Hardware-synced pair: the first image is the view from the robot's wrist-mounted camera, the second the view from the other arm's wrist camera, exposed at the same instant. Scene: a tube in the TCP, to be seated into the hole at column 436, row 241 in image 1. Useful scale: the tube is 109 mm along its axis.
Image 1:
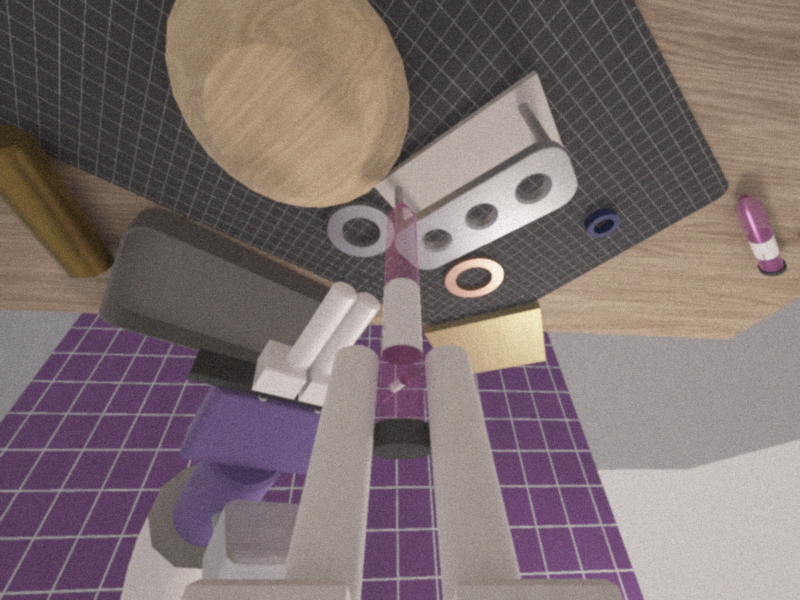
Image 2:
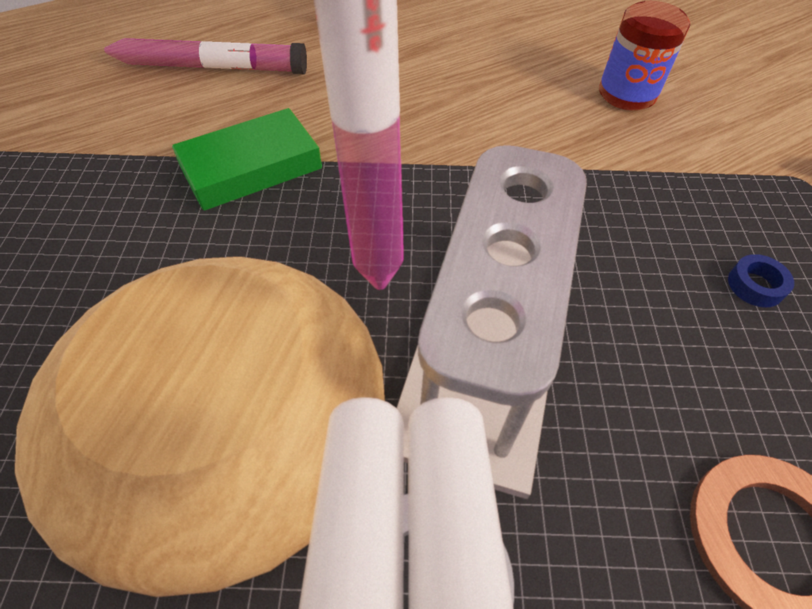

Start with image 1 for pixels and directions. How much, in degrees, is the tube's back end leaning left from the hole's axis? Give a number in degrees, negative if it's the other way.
1
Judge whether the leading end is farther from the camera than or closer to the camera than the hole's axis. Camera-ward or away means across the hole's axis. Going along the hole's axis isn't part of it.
closer
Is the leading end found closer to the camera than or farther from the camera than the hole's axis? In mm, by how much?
closer, 27.3 mm
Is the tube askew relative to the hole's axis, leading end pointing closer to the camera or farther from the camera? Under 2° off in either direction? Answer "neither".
neither
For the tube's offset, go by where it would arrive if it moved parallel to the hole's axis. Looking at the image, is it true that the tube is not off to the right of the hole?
Yes
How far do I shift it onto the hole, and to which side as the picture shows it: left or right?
15.9 mm to the right
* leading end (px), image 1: (401, 204)
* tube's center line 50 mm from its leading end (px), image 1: (401, 281)
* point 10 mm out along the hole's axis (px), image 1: (438, 254)
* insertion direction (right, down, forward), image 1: [-0.02, -0.77, 0.64]
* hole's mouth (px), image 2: (493, 315)
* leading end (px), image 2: (380, 284)
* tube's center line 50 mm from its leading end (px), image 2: (366, 130)
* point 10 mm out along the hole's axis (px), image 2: (499, 293)
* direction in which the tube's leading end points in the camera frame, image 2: [0.01, 0.58, 0.82]
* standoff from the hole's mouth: 1.6 mm
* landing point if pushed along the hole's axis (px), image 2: (380, 288)
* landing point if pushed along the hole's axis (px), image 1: (401, 202)
